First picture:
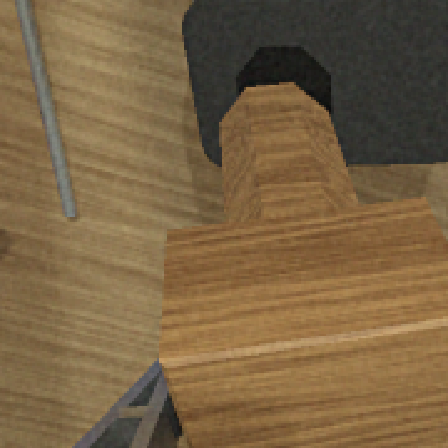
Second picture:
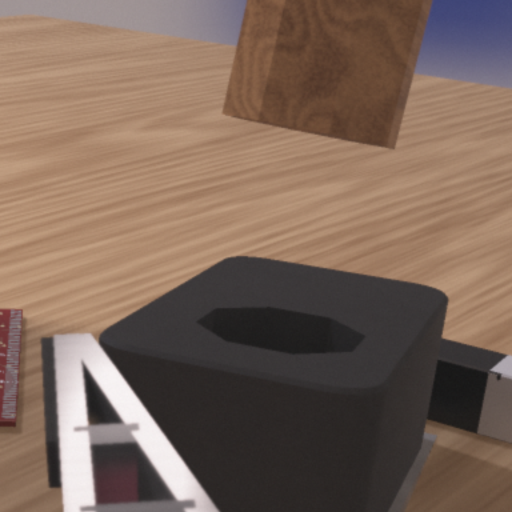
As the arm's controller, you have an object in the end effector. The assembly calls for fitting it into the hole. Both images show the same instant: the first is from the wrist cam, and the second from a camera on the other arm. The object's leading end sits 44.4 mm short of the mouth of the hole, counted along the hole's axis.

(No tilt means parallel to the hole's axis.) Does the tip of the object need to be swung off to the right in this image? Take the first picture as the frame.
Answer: Yes.

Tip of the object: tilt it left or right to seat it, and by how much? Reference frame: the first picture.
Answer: Right by 9°

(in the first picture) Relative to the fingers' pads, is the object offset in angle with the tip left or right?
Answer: Left

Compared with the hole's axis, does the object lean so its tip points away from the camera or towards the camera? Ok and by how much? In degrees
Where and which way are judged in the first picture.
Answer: 1 deg towards

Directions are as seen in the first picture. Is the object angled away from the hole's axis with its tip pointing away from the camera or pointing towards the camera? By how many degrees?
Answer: 1 deg towards
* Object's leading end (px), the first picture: (277, 138)
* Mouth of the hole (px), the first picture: (285, 96)
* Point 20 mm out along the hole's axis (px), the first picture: (281, 113)
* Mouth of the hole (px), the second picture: (280, 329)
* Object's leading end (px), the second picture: (308, 131)
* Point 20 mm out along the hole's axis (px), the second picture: (293, 242)
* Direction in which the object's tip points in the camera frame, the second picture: [-0.19, 0.96, 0.22]
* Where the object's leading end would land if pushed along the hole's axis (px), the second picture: (280, 329)
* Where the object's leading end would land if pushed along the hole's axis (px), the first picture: (285, 96)

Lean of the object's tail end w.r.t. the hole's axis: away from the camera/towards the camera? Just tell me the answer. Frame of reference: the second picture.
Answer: Away

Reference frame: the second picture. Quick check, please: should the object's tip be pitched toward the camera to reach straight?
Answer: No
